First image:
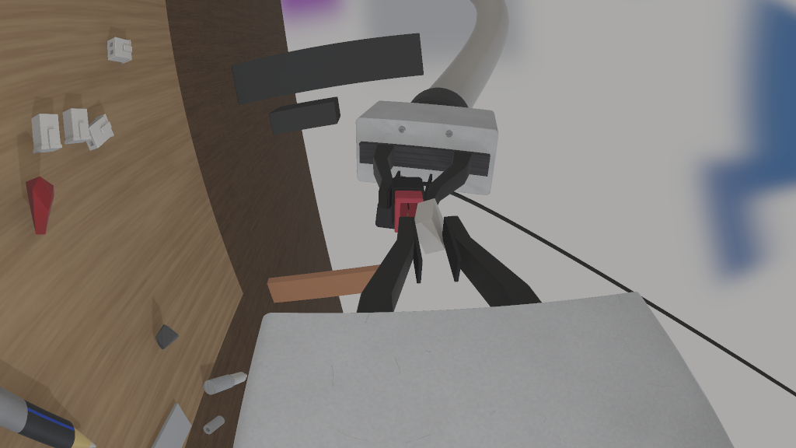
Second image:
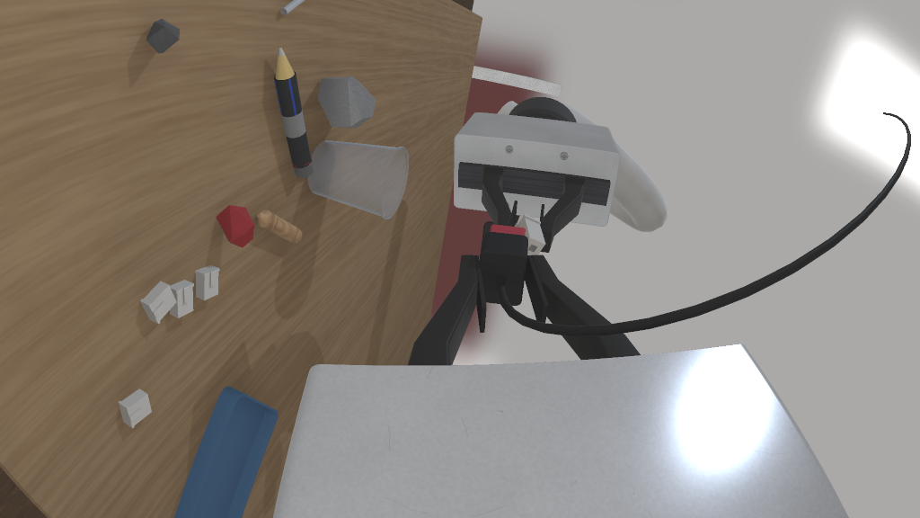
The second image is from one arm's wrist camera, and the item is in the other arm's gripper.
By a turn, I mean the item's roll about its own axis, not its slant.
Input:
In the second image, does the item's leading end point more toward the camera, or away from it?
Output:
toward
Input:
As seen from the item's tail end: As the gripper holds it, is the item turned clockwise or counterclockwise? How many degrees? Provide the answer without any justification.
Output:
counterclockwise, 24.8°
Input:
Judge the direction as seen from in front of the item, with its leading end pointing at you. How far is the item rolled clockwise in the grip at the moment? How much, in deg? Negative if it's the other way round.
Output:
24.8
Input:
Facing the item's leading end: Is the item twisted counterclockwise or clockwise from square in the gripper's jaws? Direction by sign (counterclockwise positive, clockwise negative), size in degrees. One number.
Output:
-24.8
